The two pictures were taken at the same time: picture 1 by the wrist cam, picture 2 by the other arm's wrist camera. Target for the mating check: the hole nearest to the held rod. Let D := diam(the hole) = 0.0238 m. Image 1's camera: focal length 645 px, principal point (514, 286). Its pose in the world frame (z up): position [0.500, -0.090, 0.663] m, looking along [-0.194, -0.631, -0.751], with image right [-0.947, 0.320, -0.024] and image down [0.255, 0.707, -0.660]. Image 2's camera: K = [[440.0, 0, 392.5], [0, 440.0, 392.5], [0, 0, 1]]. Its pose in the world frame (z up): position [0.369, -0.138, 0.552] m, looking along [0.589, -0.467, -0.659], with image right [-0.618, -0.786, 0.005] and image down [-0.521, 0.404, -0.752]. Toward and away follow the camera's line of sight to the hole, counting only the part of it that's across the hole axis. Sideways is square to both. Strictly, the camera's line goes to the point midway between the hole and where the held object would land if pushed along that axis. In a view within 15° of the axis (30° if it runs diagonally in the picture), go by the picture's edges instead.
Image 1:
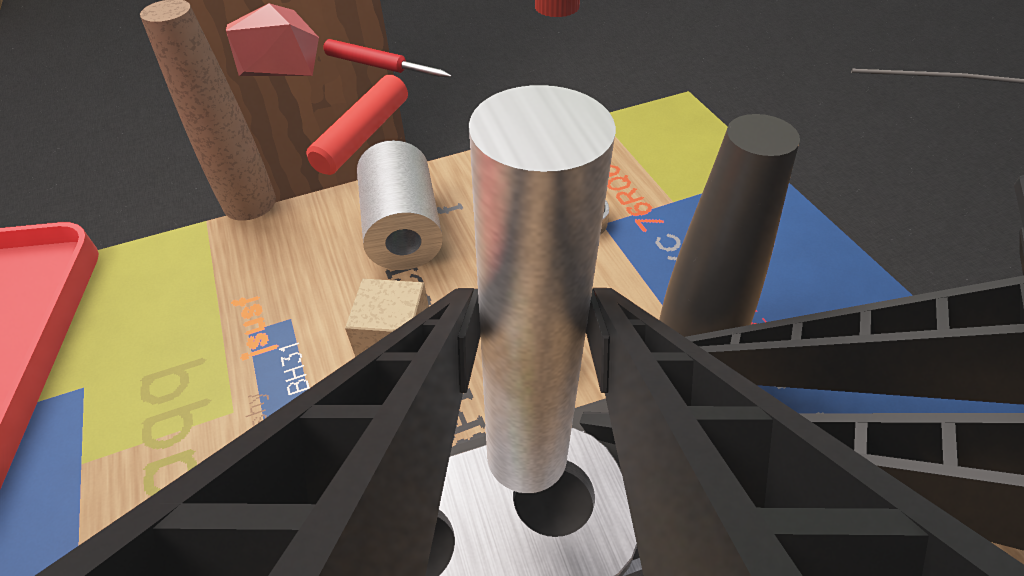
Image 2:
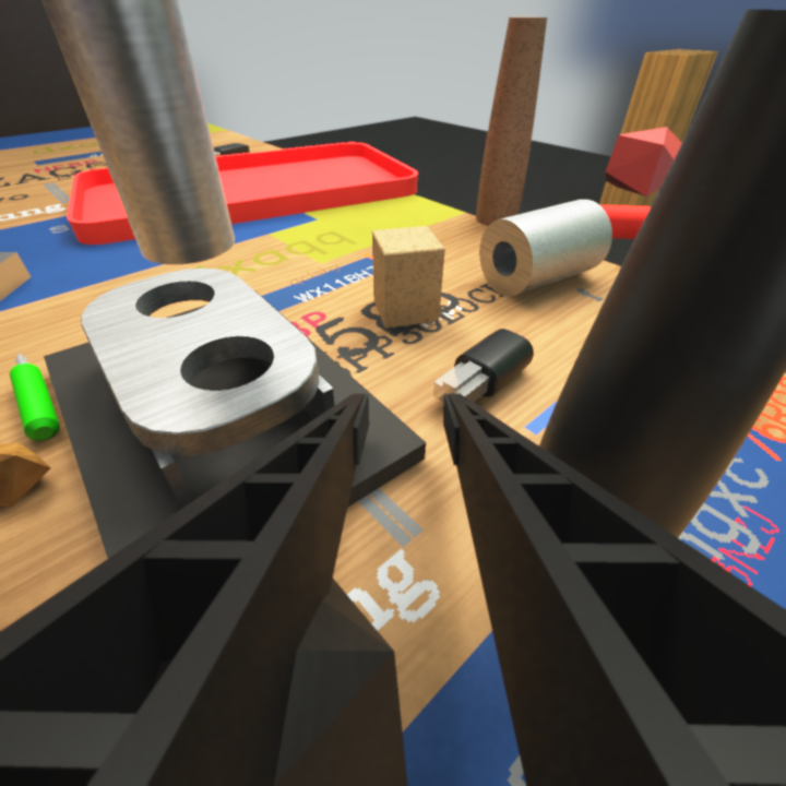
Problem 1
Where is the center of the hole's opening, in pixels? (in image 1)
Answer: (553, 495)
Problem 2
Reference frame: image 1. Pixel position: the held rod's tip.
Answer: (527, 454)
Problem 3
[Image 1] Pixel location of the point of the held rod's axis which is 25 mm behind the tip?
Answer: (529, 403)
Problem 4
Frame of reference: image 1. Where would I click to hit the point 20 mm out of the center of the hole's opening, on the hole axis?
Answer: (555, 464)
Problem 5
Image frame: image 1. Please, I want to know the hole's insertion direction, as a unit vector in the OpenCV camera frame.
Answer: [0.02, 0.66, 0.75]
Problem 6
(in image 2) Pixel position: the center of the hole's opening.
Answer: (228, 361)
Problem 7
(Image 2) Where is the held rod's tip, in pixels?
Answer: (189, 244)
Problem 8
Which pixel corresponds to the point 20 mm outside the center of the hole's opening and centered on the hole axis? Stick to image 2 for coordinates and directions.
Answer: (207, 292)
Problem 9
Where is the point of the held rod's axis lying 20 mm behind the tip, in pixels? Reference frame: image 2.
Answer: (159, 148)
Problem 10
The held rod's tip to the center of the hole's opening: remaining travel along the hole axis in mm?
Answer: 29 mm
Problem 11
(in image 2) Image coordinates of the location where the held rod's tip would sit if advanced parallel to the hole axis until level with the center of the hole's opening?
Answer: (220, 346)
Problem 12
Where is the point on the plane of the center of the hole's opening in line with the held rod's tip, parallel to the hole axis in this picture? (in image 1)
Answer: (527, 501)
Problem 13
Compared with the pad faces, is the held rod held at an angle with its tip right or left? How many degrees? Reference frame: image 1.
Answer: left, 2 degrees
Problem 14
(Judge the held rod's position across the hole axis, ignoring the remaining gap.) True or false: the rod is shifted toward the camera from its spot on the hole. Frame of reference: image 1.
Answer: True
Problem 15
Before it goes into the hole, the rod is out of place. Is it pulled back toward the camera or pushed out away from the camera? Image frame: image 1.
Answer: Pulled back
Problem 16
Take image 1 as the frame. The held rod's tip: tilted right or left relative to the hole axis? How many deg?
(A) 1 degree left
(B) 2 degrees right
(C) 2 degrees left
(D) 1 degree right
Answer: C
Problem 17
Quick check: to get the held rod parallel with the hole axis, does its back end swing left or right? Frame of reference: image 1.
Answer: left
